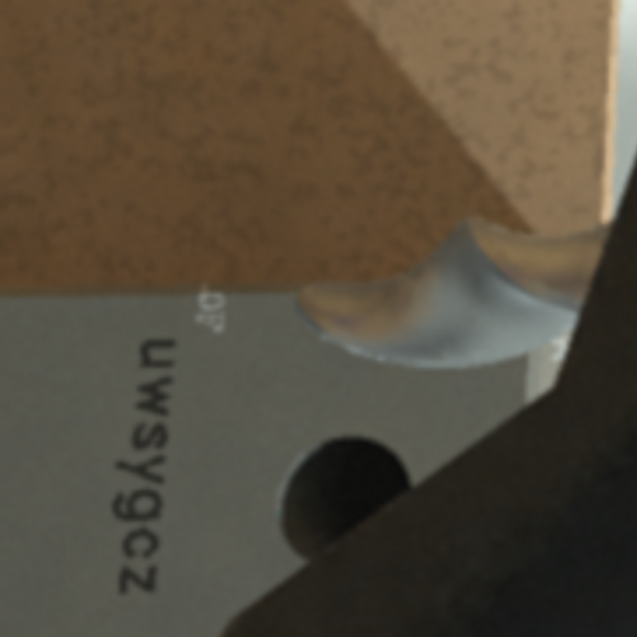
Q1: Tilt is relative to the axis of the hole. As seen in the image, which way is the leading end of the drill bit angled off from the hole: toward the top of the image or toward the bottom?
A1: bottom
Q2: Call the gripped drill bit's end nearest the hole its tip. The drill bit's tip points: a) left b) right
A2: a
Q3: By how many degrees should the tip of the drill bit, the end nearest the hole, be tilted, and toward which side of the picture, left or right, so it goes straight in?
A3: 37° to the right
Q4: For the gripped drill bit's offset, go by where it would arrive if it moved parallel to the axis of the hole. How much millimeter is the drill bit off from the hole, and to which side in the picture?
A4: 4.1 mm to the right
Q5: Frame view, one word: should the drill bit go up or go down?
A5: down
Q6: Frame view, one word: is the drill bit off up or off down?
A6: up
